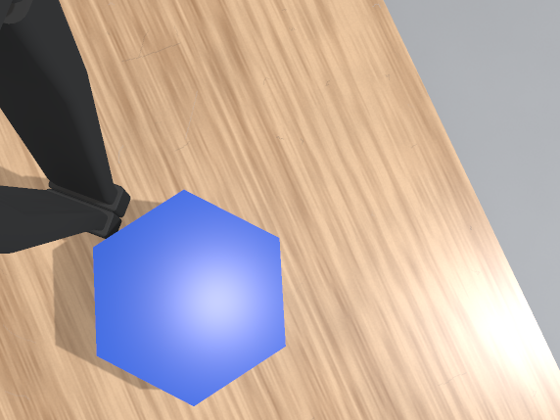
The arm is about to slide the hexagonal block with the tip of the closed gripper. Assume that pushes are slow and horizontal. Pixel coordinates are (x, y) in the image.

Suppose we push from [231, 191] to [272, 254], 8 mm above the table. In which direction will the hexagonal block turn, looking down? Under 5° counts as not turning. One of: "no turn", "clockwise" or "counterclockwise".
clockwise
